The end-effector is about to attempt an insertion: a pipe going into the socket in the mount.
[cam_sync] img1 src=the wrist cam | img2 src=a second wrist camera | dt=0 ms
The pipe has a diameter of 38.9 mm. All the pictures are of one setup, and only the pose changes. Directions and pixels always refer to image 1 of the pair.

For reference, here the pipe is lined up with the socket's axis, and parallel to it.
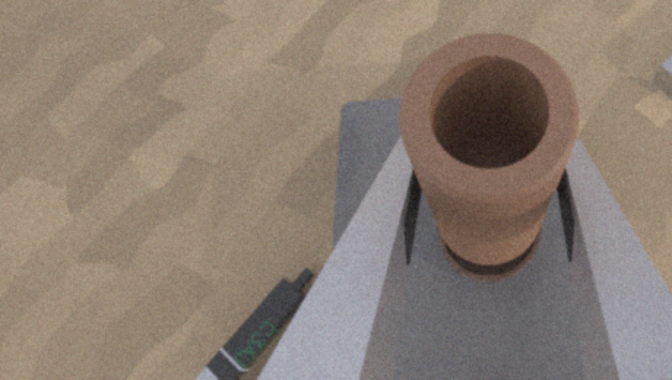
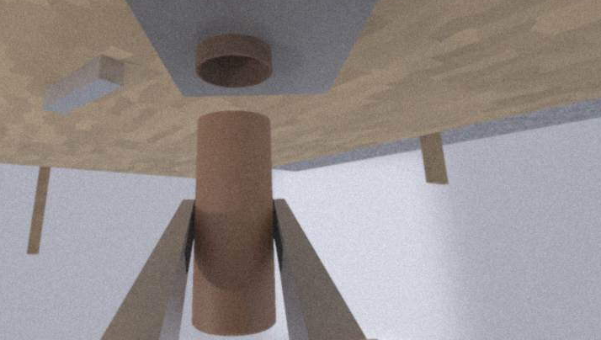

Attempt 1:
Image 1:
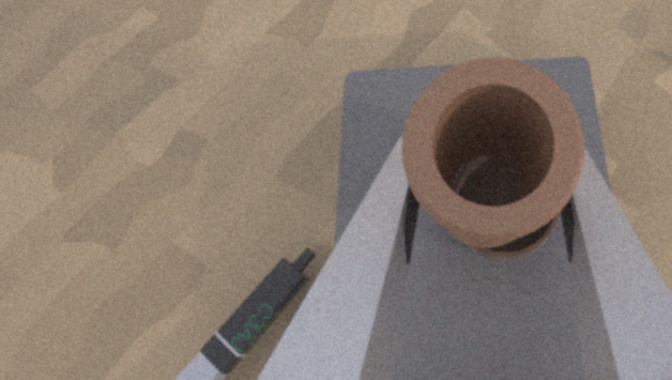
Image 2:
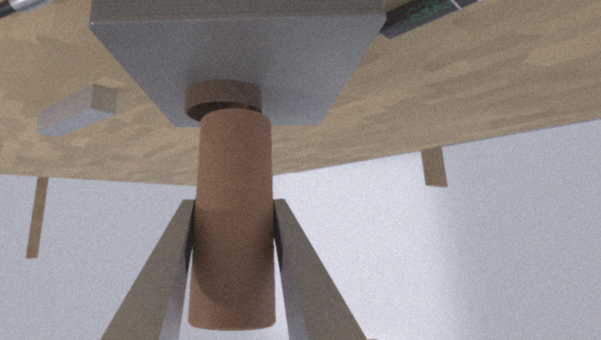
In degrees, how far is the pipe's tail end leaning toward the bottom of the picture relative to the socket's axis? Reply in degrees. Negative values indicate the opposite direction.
8
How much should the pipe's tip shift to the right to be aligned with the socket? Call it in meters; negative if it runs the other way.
0.0069
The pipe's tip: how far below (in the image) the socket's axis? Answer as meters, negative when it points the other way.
-0.0005

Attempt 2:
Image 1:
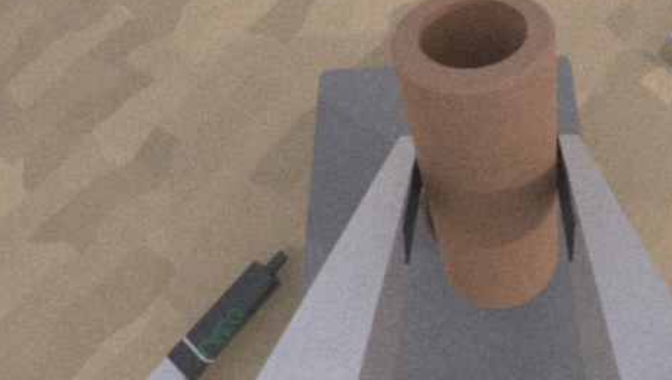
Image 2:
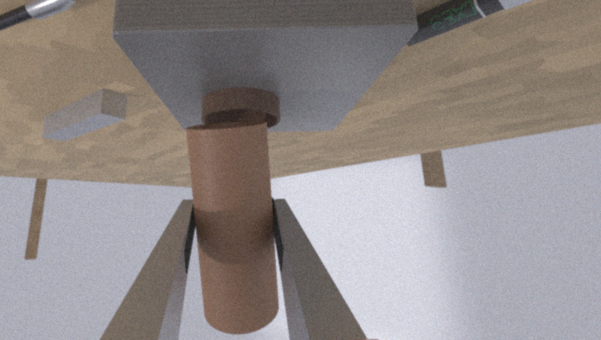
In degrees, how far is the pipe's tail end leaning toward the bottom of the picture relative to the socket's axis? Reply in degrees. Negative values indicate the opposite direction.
-22
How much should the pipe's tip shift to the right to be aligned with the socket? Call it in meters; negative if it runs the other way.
-0.0077
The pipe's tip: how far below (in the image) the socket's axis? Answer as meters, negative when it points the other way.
0.0189

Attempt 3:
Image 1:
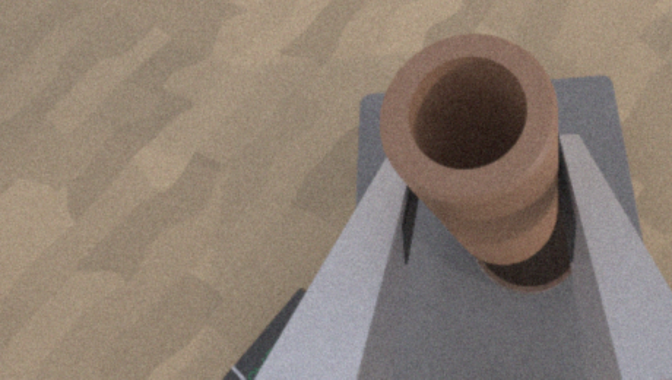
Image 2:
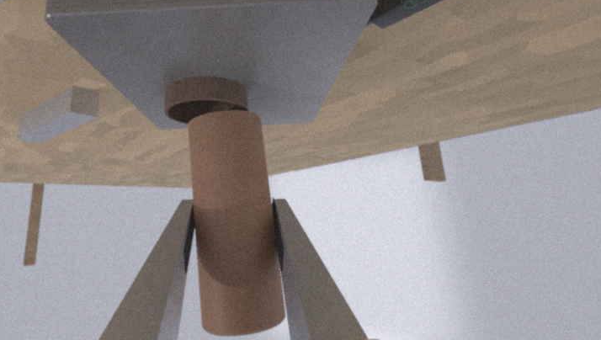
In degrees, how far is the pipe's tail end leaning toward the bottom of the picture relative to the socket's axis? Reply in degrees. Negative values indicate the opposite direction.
0
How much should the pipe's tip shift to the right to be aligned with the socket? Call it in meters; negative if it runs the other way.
0.0090
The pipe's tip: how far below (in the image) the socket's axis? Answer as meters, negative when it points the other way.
-0.0063
